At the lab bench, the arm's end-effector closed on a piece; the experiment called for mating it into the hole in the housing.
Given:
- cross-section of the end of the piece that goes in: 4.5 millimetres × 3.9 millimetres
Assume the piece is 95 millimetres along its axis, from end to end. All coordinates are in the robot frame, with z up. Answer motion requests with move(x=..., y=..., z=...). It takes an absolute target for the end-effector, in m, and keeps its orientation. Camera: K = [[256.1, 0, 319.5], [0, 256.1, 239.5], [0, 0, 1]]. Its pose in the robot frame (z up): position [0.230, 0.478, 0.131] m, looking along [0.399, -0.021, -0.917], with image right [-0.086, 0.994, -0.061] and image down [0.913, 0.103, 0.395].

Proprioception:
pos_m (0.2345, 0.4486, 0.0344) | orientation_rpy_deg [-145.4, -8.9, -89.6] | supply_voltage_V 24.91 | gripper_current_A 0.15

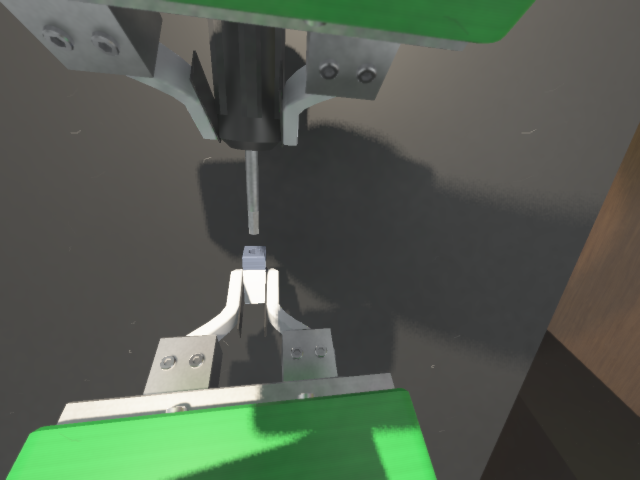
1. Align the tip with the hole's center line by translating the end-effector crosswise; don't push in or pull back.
move(x=0.2346, y=0.4492, z=0.0365)
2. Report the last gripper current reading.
0.15 A
